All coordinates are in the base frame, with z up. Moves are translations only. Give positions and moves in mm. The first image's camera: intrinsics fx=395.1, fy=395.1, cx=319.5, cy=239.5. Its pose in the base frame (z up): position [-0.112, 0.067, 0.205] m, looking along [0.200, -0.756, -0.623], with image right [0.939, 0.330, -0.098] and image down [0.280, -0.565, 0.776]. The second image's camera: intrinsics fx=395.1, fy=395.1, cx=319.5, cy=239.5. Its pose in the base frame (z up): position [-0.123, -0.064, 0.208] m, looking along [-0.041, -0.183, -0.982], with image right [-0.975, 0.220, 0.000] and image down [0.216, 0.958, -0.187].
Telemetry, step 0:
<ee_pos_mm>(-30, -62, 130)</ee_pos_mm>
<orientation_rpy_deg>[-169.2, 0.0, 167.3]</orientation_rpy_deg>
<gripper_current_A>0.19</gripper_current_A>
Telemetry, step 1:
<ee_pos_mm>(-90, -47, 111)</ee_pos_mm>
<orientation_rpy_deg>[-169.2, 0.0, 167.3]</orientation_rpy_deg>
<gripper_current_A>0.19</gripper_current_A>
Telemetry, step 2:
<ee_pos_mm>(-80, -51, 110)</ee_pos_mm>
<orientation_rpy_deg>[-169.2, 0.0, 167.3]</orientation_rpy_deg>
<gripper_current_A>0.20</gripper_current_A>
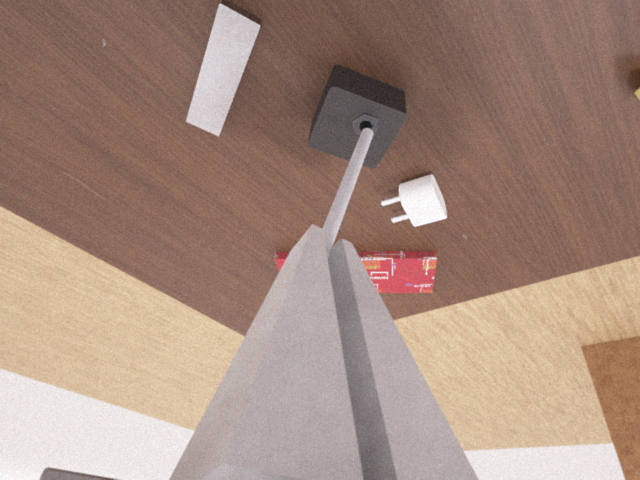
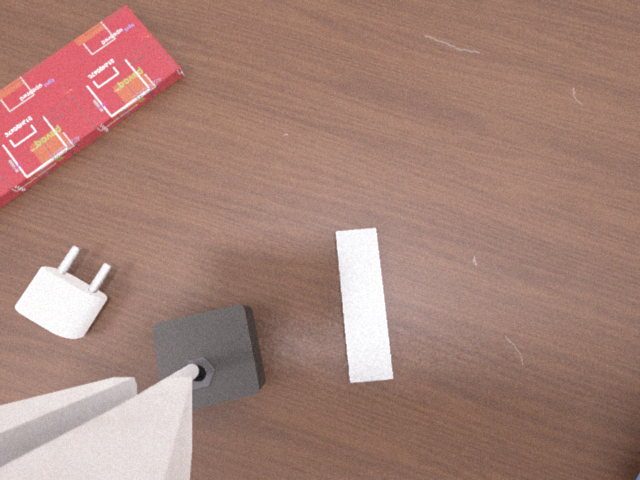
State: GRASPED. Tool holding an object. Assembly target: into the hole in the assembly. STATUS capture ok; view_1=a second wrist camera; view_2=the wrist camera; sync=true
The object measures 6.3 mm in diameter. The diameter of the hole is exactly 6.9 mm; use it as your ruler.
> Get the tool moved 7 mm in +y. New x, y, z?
(-80, -44, 110)
